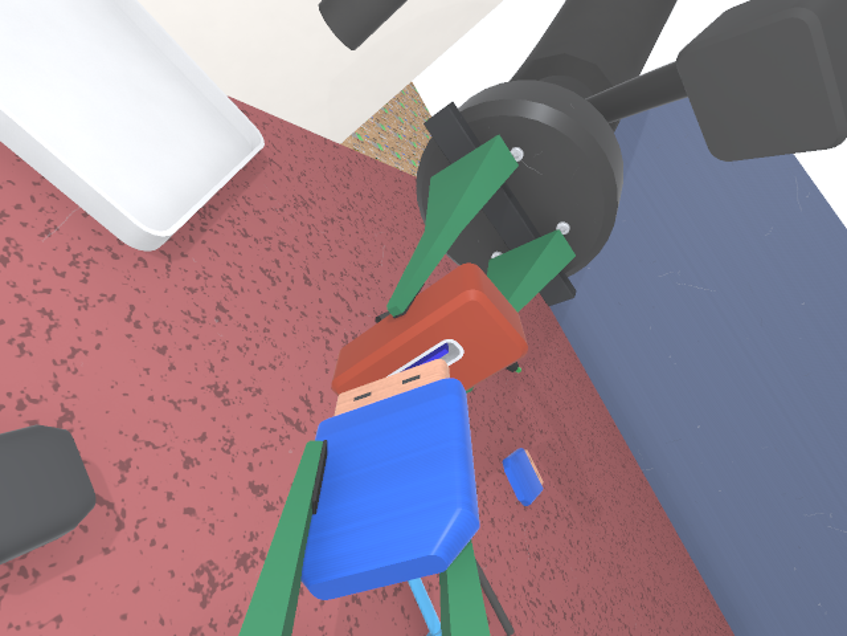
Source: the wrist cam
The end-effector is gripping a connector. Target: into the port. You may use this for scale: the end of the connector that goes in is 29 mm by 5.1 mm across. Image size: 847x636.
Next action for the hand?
Twist the connector 14 degrees counterclockwise, as seen from its rear end. Shift the connector 5.0 mm right and 5.7 mm farther from the camera. Then push it straight in.

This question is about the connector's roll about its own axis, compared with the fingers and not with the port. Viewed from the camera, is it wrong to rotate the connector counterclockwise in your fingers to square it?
Yes

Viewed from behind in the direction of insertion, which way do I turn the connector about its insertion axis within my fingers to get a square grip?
Clockwise

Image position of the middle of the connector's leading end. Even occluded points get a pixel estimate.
(392, 383)

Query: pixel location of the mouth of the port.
(412, 374)

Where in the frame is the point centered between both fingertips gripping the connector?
(380, 450)

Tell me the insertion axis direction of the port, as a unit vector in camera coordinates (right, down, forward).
[0.02, -0.54, 0.84]

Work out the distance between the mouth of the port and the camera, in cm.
13.5 cm

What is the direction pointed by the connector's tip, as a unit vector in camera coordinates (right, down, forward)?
[0.02, -0.54, 0.84]

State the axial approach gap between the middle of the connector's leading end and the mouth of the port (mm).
10.8

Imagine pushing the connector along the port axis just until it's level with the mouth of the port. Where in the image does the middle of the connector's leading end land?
(394, 356)

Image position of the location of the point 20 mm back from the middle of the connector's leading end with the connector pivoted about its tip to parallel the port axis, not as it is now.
(387, 446)
